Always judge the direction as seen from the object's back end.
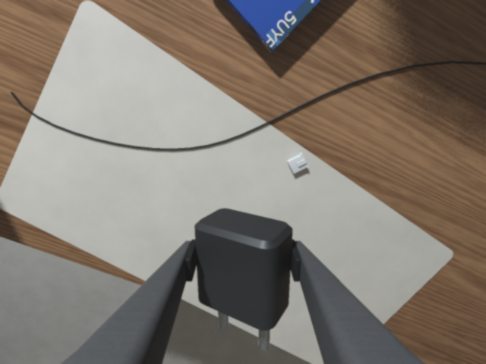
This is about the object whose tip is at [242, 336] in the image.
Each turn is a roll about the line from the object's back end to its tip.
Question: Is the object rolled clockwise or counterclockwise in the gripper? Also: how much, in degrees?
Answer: clockwise, 31°
